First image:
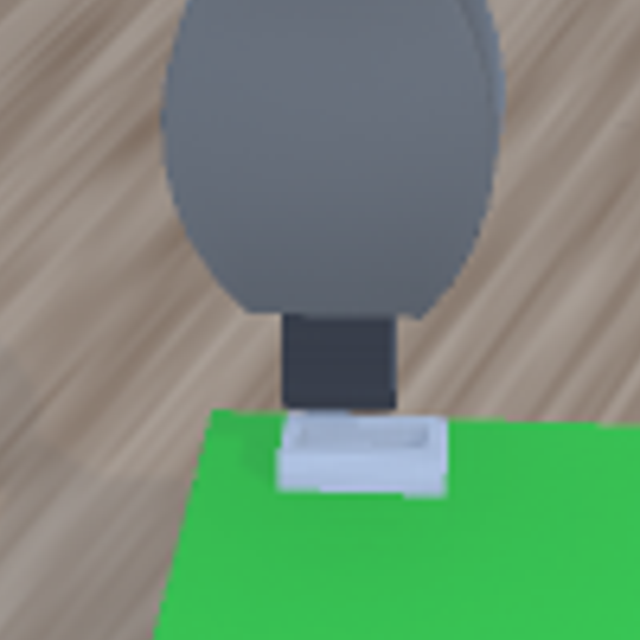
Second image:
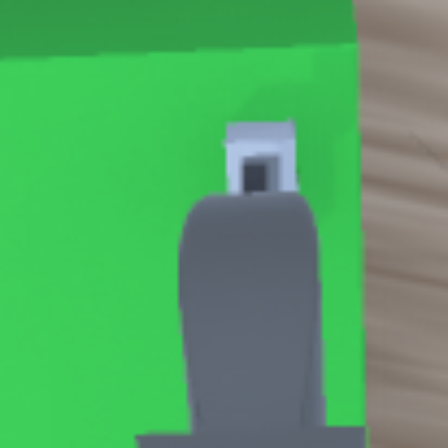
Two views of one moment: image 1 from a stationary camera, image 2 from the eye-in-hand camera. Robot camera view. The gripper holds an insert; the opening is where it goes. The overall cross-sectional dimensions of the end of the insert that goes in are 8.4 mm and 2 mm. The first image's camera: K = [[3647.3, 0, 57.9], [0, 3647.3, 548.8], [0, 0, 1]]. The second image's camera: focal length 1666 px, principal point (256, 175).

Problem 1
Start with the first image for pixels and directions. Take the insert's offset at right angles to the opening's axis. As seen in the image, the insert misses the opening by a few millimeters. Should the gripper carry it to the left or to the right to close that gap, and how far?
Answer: To the right, 1.7 mm
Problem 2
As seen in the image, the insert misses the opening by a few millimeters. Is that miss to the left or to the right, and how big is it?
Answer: To the left, 1.7 mm
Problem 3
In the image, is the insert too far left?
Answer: Yes
